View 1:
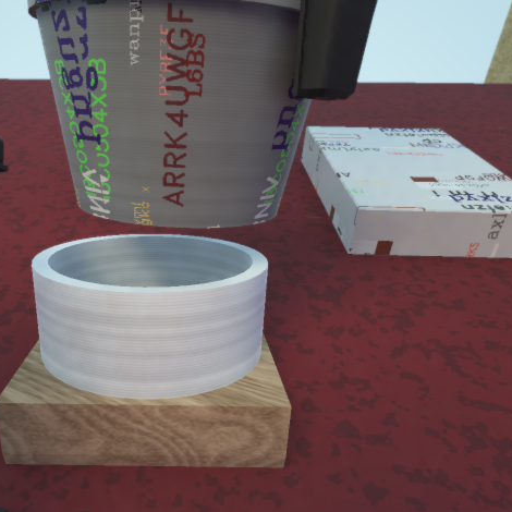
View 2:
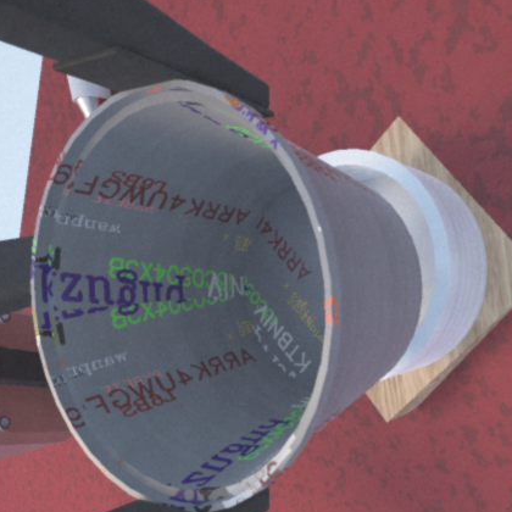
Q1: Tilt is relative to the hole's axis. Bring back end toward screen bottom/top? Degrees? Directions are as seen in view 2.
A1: Toward screen top, 3°
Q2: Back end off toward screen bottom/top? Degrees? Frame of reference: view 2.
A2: Toward screen bottom, 3°
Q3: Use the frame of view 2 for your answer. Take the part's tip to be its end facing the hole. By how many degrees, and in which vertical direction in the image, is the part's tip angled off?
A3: 3° up
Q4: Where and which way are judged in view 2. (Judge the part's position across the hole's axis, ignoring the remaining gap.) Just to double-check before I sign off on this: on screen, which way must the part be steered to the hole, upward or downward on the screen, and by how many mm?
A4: Upward, 4.3 mm
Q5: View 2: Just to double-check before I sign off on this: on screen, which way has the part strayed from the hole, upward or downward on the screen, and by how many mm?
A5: Downward, 4.3 mm
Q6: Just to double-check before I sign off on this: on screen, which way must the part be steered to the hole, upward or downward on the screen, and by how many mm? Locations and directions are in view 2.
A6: Upward, 4.3 mm
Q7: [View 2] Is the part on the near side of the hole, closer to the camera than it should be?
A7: Yes
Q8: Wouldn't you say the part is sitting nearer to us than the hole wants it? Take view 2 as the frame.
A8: Yes
